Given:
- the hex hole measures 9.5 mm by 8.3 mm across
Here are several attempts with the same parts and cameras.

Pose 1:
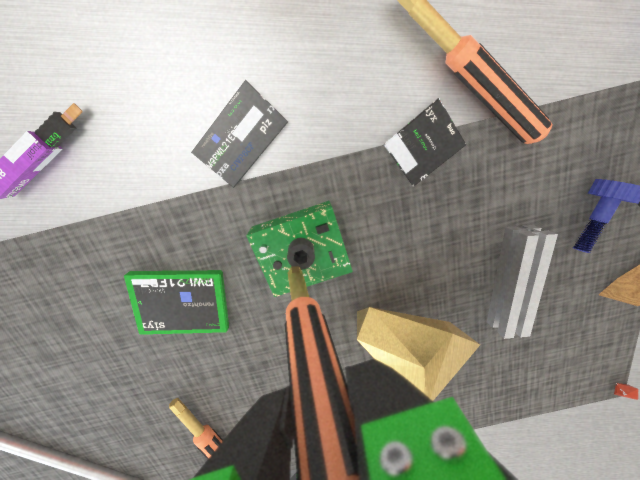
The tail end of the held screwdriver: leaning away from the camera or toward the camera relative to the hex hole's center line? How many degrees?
toward, 2°

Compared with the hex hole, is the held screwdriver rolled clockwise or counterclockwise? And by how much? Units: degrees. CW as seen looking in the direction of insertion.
clockwise, 18°

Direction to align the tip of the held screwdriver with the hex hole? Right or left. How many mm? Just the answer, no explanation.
right, 3 mm

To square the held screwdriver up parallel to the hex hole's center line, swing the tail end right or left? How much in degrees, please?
left, 6°

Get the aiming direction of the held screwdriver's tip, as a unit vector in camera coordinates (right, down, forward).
[-0.17, -0.31, 0.94]

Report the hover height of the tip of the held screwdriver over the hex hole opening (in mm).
1 mm

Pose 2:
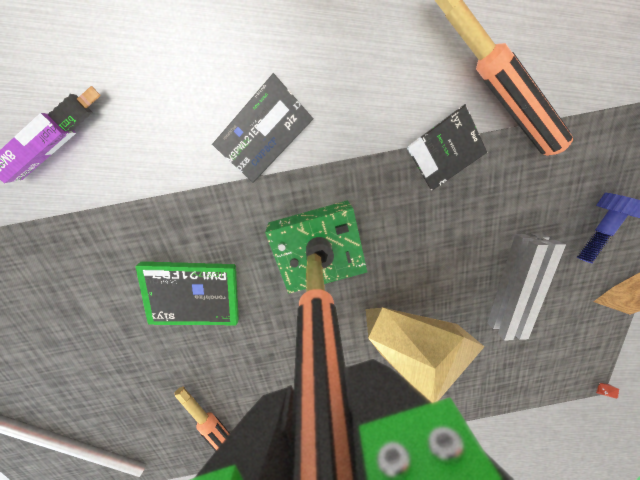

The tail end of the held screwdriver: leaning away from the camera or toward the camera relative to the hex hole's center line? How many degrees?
0°

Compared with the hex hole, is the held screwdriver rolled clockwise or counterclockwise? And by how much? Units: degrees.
counterclockwise, 9°

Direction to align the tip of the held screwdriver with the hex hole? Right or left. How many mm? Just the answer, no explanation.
right, 4 mm

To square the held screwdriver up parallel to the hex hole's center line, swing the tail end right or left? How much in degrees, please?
right, 2°

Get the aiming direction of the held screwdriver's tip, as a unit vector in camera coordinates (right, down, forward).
[-0.05, -0.40, 0.92]

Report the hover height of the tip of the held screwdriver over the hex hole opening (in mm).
0 mm

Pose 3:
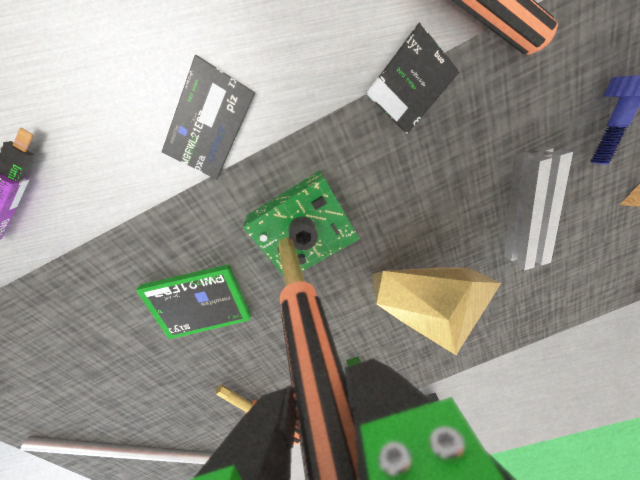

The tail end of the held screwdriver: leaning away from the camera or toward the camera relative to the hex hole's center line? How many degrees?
away, 5°

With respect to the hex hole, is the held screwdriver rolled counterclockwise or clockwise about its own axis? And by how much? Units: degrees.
clockwise, 10°

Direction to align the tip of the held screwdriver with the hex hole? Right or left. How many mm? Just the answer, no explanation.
right, 10 mm

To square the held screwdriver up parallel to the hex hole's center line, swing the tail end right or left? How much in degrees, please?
left, 6°

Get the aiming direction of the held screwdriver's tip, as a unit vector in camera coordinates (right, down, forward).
[-0.23, -0.52, 0.82]

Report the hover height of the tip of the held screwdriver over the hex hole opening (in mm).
1 mm
